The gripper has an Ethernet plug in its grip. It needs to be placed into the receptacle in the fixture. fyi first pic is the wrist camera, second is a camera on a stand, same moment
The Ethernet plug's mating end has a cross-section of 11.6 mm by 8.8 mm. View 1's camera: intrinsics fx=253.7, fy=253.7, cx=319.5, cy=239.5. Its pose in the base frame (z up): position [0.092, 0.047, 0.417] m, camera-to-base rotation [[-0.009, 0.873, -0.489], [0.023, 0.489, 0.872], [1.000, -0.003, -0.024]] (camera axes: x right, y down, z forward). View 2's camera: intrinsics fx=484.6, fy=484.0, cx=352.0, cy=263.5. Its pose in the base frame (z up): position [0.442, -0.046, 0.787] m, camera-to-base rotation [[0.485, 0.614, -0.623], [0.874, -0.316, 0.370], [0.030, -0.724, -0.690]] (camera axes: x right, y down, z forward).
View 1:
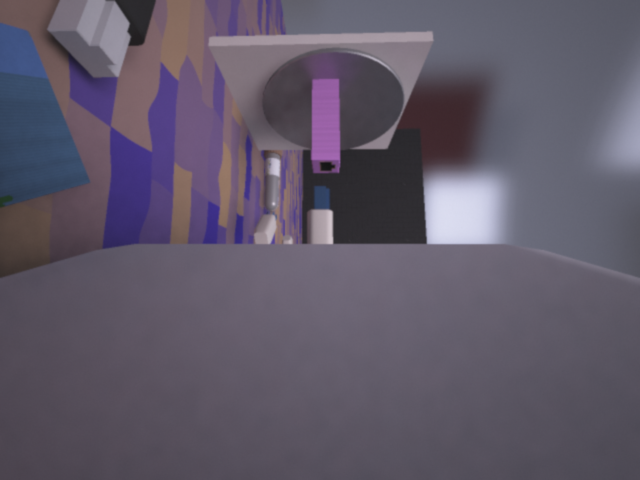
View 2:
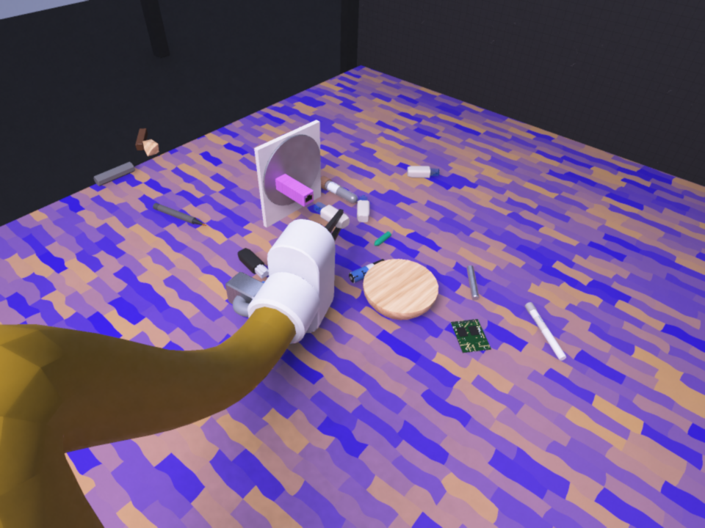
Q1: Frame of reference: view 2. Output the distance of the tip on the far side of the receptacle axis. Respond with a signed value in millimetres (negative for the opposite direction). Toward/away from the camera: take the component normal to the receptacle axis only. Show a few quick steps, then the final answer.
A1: View 2: tip at (316, 205), receptacle at (308, 198)
View 1: tip at (320, 189), receptacle at (325, 166)
Let g be the gap along the axis, d the offset away from view 2's camera, and s the offset downward in view 2
s ≈ 2.5 mm
In view 2 it looks 13.5 mm out along the axis: 0.8 g + 0.6 d = 13.5
In view 1 it looks -3.5 mm across the axis (right is positive): -0.74 d - 0.68 s = -3.5
Solving: g = 15.1 mm, d = 2.4 mm
=> 2.4
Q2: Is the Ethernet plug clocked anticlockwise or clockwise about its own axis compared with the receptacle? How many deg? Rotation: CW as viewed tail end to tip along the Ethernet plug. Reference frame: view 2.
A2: 1° clockwise
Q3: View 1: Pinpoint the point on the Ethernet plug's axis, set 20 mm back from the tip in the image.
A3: (320, 221)
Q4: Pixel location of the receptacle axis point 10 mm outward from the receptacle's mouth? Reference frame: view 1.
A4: (325, 182)
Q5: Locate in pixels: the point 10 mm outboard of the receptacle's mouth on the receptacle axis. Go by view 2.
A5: (314, 202)
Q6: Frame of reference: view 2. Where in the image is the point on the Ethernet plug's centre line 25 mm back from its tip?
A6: (330, 214)
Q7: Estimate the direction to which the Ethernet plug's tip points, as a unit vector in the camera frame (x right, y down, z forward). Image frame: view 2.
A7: [-0.73, -0.49, 0.48]
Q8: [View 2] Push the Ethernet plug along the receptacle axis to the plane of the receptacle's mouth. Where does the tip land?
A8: (308, 200)
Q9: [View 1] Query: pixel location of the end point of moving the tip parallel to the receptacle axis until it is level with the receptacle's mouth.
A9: (320, 166)
